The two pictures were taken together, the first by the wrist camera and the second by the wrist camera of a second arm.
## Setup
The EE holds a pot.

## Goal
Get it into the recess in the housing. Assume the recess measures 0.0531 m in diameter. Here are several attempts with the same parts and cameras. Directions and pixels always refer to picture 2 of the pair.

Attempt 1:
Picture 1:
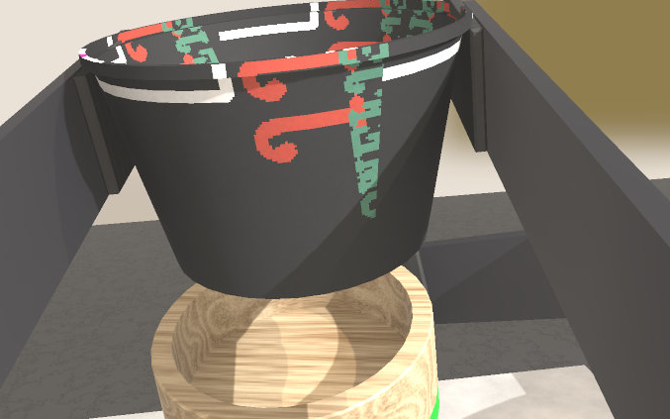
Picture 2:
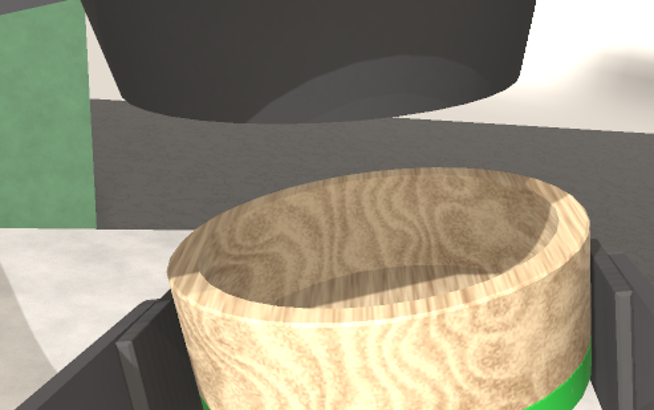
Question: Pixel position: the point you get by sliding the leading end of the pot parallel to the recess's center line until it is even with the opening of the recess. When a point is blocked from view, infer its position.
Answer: [351, 248]

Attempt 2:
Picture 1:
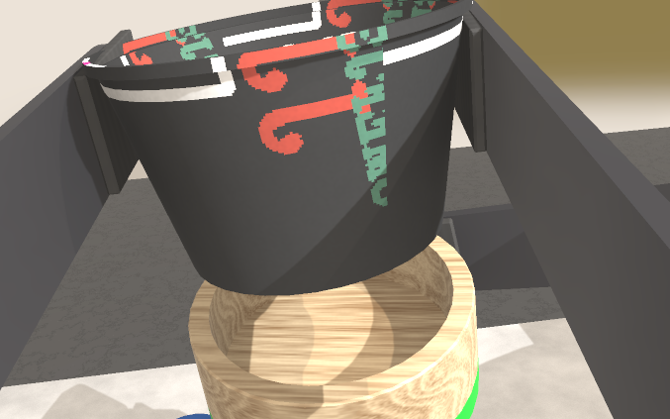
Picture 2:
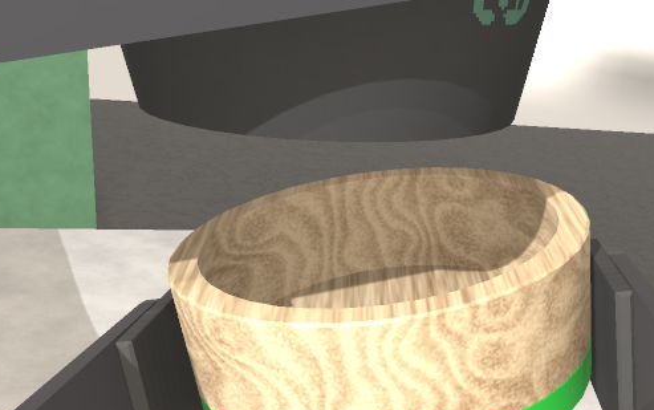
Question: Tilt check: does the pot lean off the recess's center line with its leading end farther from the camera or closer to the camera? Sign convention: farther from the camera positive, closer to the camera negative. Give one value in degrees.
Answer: -3
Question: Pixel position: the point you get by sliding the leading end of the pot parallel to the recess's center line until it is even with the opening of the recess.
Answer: [351, 234]

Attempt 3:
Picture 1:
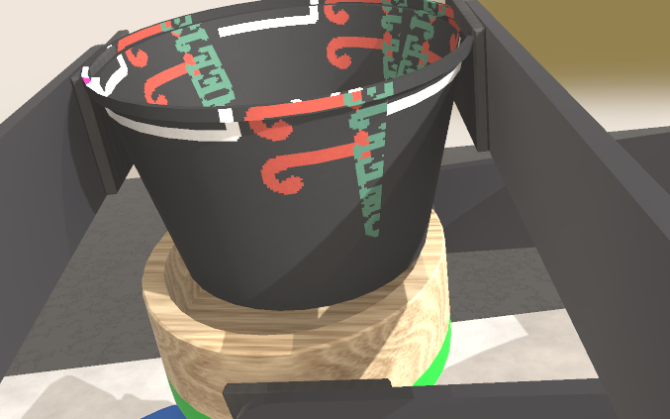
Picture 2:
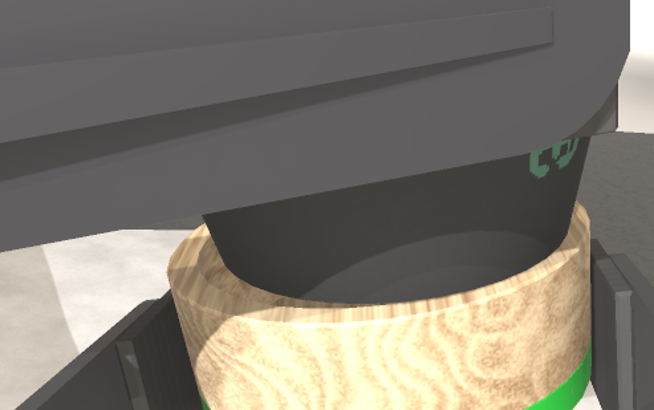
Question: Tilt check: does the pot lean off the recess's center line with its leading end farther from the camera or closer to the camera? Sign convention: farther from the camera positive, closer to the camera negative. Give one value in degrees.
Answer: 1
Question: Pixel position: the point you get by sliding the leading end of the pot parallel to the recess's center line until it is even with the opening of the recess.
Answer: [396, 234]

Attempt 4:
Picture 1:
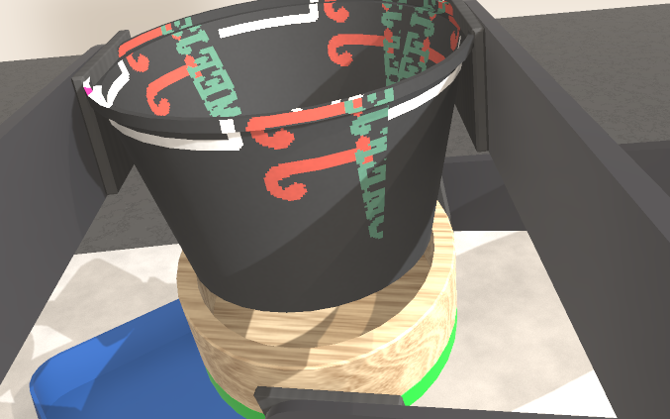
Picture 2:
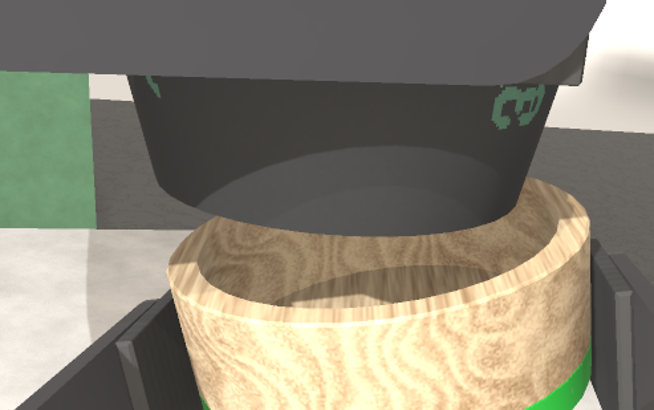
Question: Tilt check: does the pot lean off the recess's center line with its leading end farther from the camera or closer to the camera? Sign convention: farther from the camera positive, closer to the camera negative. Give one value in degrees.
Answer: -2
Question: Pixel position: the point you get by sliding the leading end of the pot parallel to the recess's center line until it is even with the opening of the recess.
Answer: [350, 237]

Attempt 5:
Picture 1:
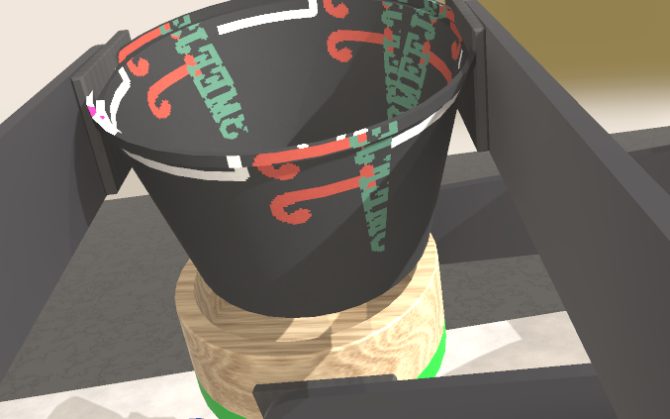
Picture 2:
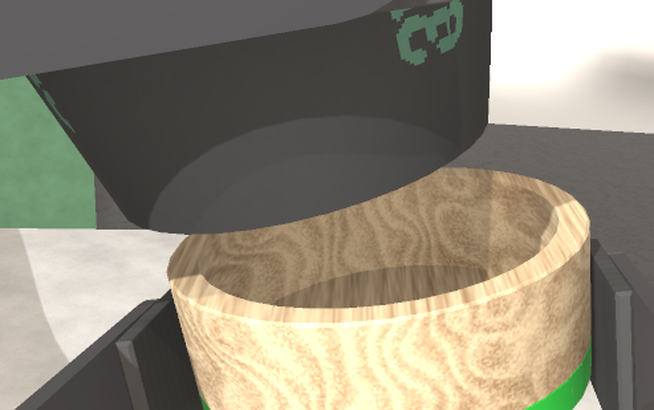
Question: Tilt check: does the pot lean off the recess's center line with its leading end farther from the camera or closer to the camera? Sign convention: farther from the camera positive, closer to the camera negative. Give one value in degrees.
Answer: 2
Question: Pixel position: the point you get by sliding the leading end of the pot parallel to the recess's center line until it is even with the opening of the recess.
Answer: [322, 249]

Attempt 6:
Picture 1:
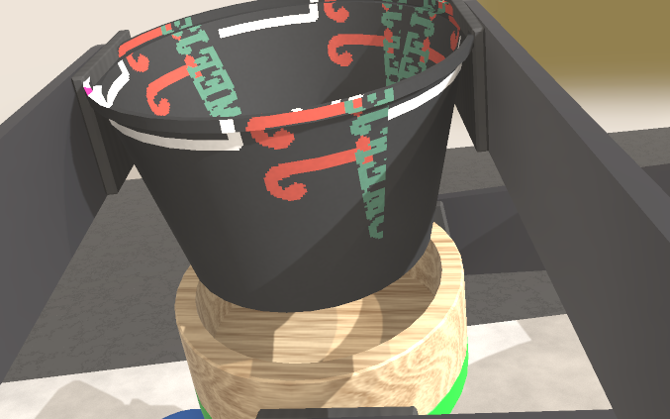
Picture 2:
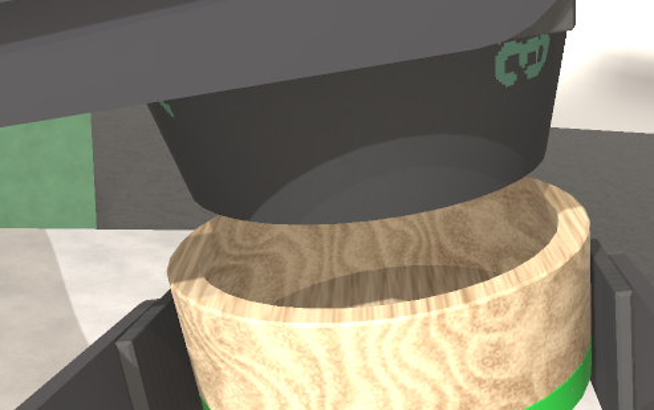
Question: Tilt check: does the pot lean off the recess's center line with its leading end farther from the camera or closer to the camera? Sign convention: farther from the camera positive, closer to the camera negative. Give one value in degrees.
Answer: 0
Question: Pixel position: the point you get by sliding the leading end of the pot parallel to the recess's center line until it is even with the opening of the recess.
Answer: [378, 230]
